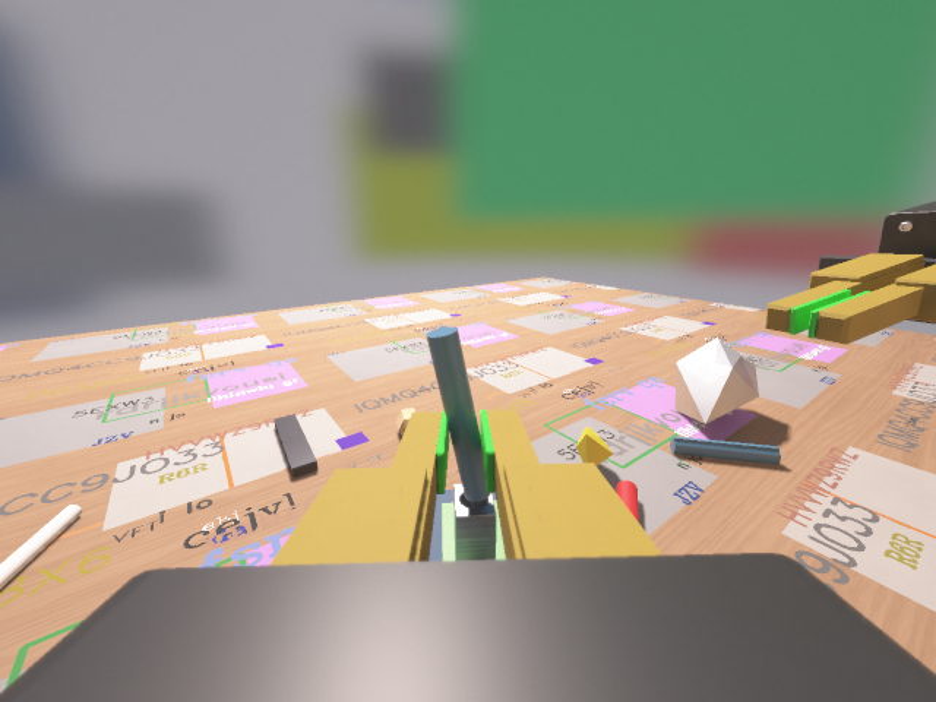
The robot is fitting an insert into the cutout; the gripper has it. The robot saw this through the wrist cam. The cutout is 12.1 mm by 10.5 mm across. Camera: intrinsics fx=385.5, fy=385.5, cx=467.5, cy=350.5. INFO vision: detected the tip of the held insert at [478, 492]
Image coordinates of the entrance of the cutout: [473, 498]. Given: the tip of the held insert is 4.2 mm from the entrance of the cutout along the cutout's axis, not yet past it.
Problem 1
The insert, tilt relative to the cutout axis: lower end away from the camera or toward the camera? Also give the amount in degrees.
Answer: 1° away
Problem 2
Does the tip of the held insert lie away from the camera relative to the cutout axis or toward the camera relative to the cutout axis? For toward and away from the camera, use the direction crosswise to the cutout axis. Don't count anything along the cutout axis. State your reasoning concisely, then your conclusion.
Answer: Lower end at [478, 492], cutout at [473, 498]
Gap along the axis ≈ 4.2 mm
Pushed straight in, it lands at [478, 501]
Its miss has a component of 3.1 px toward the camera
Scale that way ≈ 1.89 px/mm
Offset = 3.1 / 1.89 = 1.6 mm
So: toward
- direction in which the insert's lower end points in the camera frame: [0.19, 0.92, 0.33]
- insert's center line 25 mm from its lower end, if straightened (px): [478, 430]
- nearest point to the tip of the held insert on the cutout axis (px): [473, 488]
